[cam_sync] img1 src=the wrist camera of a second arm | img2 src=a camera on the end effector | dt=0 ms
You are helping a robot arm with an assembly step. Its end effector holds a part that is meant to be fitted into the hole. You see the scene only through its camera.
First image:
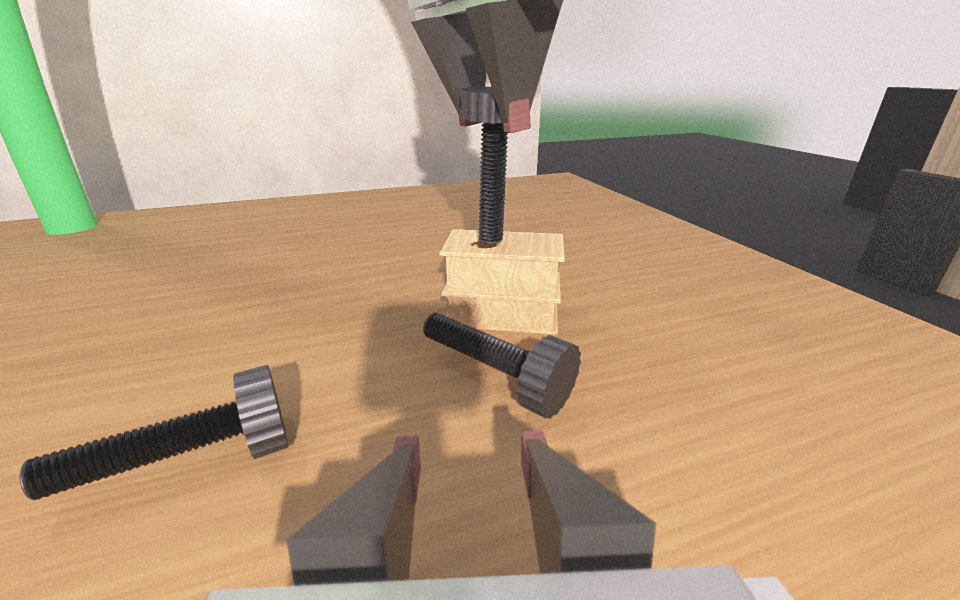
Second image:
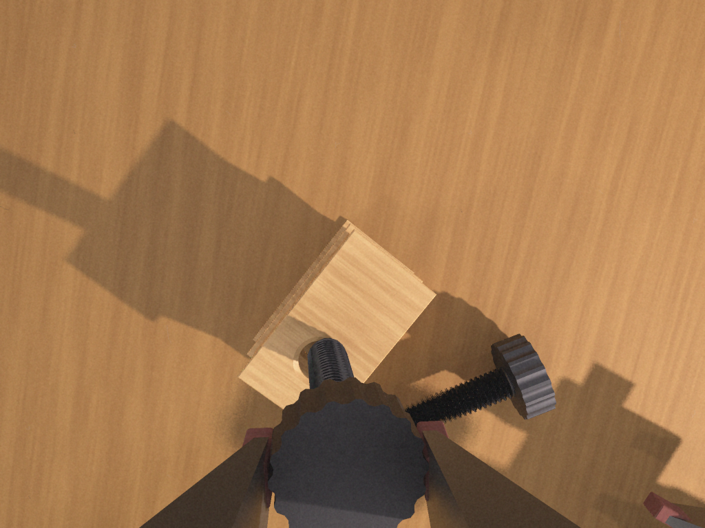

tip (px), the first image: (490, 239)
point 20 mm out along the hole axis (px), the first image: (484, 211)
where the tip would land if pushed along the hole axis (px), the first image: (490, 242)
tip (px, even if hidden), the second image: (327, 356)

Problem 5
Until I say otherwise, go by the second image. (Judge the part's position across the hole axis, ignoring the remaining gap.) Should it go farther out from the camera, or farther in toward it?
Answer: Farther out from the camera, 3.1 mm.

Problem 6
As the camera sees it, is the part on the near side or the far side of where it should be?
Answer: the near side
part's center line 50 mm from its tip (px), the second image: (337, 410)
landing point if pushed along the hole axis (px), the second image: (327, 354)
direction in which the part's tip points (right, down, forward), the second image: [-0.11, -0.16, 0.98]
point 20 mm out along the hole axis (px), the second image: (319, 380)

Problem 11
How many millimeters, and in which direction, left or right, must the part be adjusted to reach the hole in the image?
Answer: 3.1 mm, left

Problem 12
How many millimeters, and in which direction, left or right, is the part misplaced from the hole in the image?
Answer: 3.1 mm, right
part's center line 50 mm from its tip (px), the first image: (493, 159)
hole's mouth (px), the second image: (319, 362)
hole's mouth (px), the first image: (484, 242)
